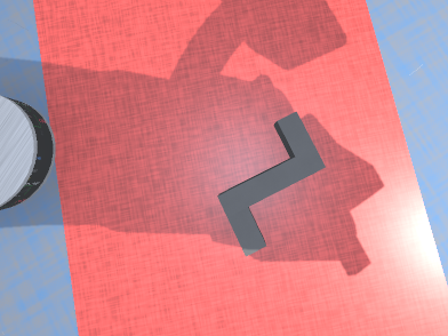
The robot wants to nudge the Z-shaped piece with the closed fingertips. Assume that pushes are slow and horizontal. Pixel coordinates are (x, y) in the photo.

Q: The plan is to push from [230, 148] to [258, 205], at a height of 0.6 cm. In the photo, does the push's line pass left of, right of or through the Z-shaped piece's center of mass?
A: Left of it

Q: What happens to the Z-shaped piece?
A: It slides, and turns counterclockwise by about 40° (seen from above).
